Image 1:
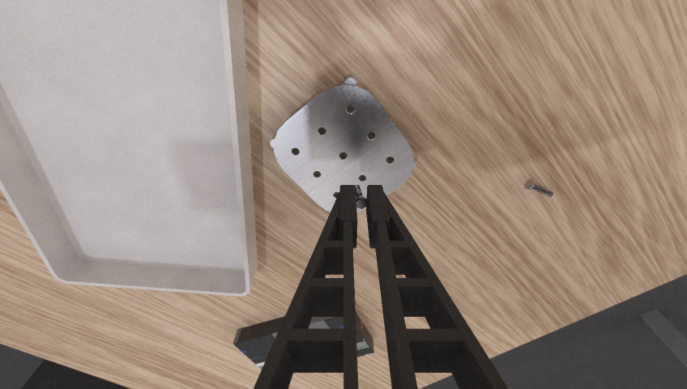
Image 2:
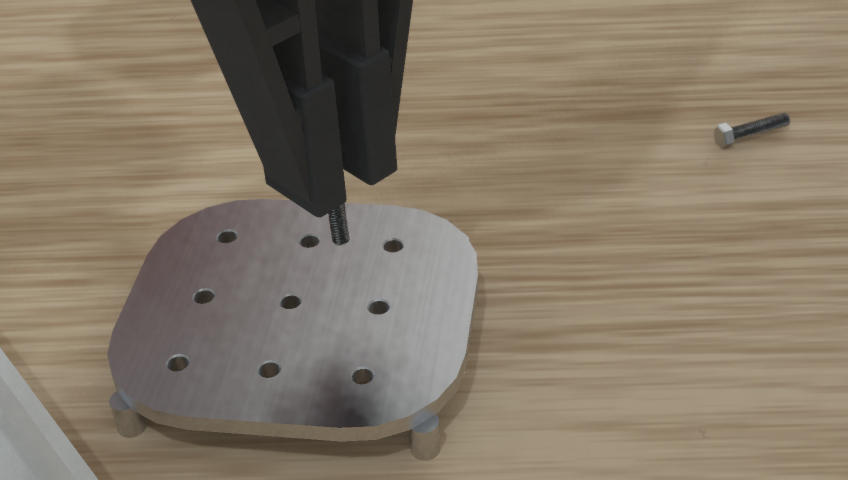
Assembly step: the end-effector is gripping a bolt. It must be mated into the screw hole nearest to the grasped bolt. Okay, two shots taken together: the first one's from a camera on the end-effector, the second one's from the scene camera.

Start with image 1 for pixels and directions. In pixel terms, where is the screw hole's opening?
[362, 178]

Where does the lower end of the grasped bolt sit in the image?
[356, 187]

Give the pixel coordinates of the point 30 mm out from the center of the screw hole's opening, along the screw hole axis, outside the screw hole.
[366, 214]

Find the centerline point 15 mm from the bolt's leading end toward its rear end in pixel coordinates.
[361, 202]

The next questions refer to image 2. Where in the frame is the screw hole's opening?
[378, 306]

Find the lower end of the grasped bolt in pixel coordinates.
[341, 241]

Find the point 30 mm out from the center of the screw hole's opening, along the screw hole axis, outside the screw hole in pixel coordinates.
[365, 168]

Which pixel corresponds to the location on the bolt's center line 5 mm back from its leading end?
[337, 215]

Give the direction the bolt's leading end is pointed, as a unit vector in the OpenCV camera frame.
[0.09, 0.85, 0.52]

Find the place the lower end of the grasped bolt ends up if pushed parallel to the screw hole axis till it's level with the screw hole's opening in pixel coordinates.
[348, 305]

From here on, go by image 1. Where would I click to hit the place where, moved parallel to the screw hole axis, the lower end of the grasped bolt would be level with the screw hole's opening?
[355, 171]

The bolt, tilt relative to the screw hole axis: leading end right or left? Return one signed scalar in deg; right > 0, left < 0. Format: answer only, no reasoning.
-5.1

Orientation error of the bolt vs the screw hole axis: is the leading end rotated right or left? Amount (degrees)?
Left, 5.1 deg

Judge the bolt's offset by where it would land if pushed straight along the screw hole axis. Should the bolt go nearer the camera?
No

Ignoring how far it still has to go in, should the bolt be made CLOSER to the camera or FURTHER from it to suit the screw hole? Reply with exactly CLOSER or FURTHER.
FURTHER

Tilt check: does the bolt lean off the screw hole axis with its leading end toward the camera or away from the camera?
Away

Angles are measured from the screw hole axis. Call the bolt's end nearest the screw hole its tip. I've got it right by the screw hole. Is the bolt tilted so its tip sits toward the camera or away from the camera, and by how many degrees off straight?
Tip away from the camera, 7.6°
